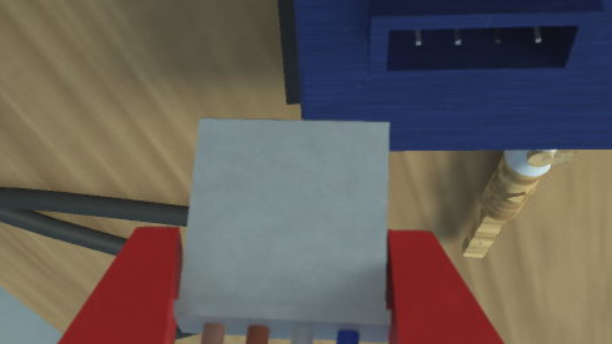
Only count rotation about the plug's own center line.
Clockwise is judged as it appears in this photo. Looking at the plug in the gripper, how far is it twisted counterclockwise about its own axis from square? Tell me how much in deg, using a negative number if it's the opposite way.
4
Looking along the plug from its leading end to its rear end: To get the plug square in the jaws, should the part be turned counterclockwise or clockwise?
Counterclockwise
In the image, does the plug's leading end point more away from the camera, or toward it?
Away
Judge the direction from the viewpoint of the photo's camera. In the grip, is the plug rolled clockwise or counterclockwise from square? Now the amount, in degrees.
4° counterclockwise
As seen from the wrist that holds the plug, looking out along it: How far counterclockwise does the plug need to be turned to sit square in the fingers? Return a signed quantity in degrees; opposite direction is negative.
-4
